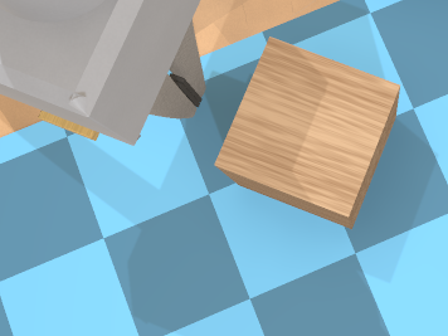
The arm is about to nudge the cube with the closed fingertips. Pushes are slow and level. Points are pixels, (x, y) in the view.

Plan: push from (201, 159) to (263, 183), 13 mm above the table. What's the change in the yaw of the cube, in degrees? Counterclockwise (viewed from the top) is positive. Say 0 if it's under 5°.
10
